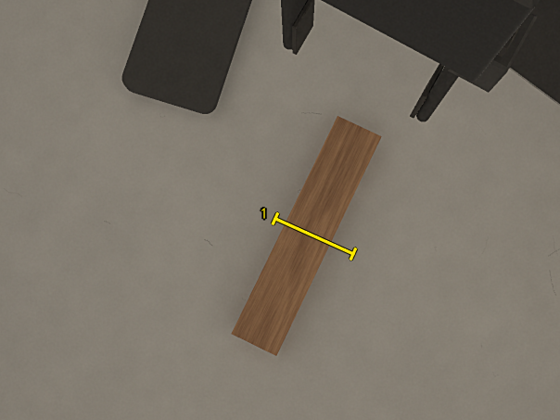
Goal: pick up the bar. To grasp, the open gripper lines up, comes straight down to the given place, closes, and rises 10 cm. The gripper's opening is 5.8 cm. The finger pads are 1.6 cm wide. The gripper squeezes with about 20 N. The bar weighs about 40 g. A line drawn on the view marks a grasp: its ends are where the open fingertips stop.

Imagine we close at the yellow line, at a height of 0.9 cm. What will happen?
It's held firmly, and lifts cleanly.
